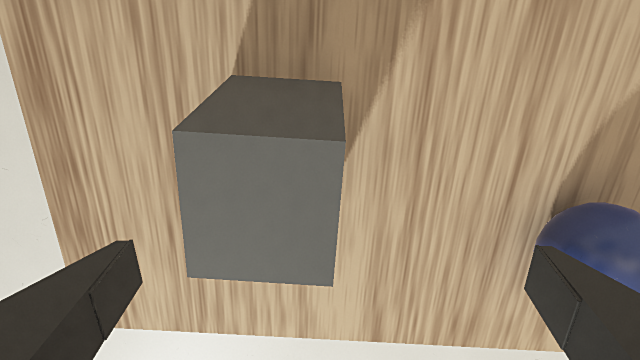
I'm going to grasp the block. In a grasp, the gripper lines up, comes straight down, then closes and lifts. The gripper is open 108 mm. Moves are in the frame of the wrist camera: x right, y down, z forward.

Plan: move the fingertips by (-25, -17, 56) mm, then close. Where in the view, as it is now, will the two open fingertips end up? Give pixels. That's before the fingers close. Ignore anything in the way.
(135, 192) and (397, 195)

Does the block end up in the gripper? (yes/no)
yes

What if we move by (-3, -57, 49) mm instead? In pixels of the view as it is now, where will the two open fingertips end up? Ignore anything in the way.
(184, 94) and (458, 95)
